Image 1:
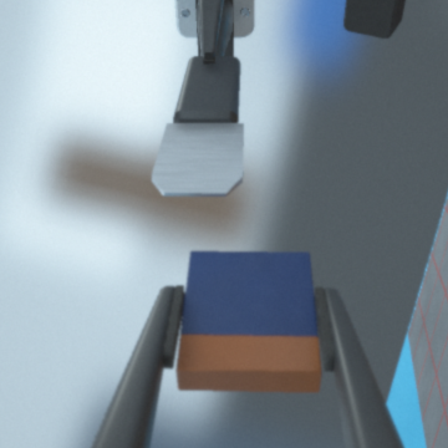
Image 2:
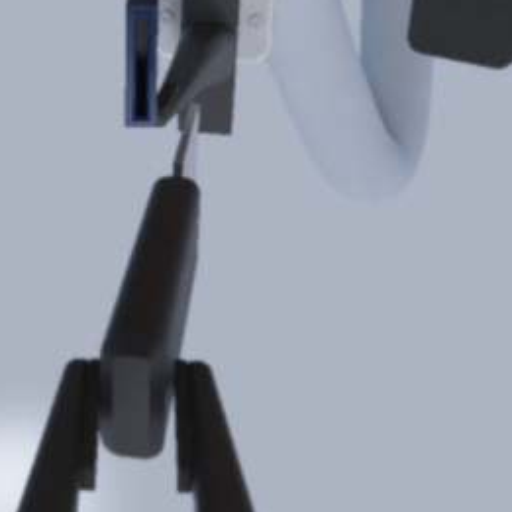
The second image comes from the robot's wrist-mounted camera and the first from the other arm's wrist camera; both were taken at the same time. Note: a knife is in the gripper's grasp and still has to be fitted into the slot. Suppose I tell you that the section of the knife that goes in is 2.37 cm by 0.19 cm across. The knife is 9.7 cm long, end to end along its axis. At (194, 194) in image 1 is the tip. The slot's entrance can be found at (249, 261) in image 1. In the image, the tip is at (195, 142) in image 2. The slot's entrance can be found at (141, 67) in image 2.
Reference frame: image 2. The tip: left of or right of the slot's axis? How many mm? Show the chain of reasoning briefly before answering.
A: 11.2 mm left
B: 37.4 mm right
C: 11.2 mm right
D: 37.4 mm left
Tip at (195, 142), slot at (141, 67)
Gap along the axis ≈ 10.6 mm
Pushed straight in, it lands at (193, 125)
Its miss has a component of 48.6 px right
Scale that way ≈ 4.33 px/mm
Offset = 48.6 / 4.33 = 11.2 mm
Answer: C
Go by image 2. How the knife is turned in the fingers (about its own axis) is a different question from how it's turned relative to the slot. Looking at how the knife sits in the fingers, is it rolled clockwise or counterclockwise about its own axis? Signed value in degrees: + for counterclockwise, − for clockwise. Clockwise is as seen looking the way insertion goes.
0
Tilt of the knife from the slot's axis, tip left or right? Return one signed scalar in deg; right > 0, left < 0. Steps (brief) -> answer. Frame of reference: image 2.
Tip at (195, 142)
50 mm back along its center line: (170, 244)
If it were straight, that would be at (208, 244)
The difference has a component of 38.1 px left
At about 5.69 px/mm, that's 38.1 / 5.69 = 6.7 mm
Its rear end leans asin(6.7 / 50) = 8° that way, so its tip points right
Answer: 8
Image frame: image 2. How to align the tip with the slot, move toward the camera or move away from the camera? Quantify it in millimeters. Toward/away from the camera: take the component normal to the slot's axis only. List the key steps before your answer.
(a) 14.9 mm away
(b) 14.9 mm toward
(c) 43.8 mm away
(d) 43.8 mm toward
Image 2: tip at (195, 142), slot at (141, 67)
Image 1: tip at (194, 194), slot at (249, 261)
Let g be the gap along the axis, d the offset away from image 2's camera, and s the offset to the right in image 2
s ≈ 11.2 mm
In image 2 it looks 16.2 mm out along the axis: 0.29 g + 0.95 d - 0.09 s = 16.2
In image 1 it looks 16.3 mm out along the axis: 0.71 g + 0.06 d + 0.7 s = 16.3
Solving: g = 10.7 mm, d = 14.9 mm
Answer: b
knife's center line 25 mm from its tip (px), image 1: (201, 149)
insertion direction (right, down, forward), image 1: [-0.02, 0.63, -0.77]
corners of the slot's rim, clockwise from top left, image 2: (135, 14), (148, 14), (146, 119), (134, 118)
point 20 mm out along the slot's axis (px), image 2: (140, 95)
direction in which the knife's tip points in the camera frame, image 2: [0.16, -0.43, 0.89]
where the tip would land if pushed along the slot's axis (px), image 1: (191, 222)
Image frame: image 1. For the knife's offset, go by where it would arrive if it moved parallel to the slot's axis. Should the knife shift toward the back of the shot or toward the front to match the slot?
Toward the back
